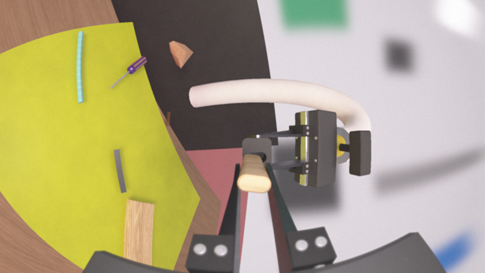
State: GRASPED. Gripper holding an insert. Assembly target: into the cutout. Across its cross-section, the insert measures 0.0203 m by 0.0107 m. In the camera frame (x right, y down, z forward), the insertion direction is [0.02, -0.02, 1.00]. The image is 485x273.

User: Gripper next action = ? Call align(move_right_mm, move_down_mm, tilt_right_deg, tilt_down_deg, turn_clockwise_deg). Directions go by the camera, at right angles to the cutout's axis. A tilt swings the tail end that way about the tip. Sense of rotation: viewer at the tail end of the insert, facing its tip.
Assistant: align(6.4, -0.1, 1, 0, -9)
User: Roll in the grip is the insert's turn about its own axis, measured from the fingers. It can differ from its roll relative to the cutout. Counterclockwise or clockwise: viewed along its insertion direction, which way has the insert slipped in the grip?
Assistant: It has slipped clockwise in the grip.
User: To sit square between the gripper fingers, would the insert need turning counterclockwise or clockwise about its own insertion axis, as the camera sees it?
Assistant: Counterclockwise
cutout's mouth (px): (257, 157)
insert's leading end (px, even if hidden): (252, 159)
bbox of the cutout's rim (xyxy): [247, 152, 266, 163]
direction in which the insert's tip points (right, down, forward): [0.04, -0.03, 1.00]
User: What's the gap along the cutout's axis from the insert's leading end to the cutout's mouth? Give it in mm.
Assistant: Can't tell exactly when looking along the axis: probably 1 to 23 mm. A look from the side would settle it.
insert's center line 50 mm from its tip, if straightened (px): (254, 168)
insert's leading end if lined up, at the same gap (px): (257, 159)
